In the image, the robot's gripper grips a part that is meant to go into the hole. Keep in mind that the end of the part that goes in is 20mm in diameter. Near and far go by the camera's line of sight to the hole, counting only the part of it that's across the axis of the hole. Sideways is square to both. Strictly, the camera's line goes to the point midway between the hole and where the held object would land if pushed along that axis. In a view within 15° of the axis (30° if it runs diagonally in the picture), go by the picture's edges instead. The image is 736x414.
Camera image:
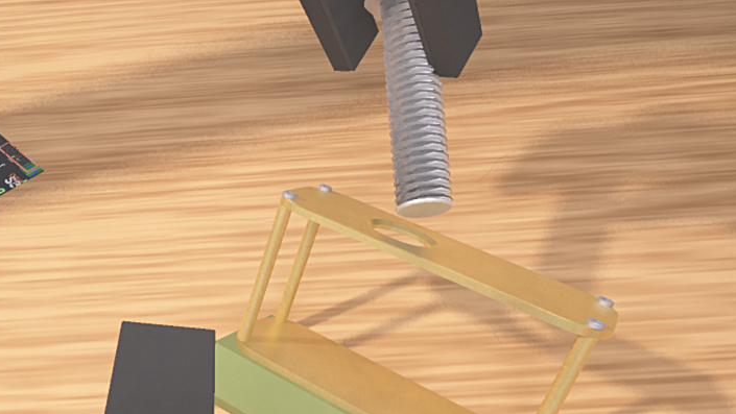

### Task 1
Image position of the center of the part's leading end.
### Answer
(424, 210)
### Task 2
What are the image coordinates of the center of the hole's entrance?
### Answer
(402, 232)
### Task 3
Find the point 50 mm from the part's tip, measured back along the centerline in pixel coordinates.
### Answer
(413, 79)
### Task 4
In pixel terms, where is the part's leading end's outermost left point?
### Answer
(397, 212)
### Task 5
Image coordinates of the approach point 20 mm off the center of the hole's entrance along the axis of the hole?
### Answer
(423, 177)
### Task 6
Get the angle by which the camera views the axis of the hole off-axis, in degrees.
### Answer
76.8°
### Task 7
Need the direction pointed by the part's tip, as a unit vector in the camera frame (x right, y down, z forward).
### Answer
[0.02, 0.98, -0.19]
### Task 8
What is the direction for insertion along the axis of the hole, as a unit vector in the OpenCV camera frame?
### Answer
[-0.26, 0.88, 0.39]
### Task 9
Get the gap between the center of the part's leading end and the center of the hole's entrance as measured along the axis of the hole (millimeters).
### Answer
7.9 mm
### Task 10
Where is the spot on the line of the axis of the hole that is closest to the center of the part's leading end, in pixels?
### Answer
(410, 211)
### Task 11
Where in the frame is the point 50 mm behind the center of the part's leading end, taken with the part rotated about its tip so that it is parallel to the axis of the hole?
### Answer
(481, 66)
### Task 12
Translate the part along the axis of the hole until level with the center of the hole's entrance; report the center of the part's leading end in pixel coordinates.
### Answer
(415, 230)
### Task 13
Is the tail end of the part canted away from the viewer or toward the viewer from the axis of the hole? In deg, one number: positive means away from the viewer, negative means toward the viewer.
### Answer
29.7
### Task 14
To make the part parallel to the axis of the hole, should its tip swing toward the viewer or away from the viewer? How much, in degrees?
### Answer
Away, 29.7°
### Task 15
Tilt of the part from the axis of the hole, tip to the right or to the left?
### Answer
Right
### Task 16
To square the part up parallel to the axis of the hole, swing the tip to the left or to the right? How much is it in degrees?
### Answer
Left, 24.7°
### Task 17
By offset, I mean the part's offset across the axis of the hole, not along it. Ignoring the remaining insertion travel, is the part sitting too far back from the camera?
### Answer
Yes.
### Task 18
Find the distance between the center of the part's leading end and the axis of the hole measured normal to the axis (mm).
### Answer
10.5 mm
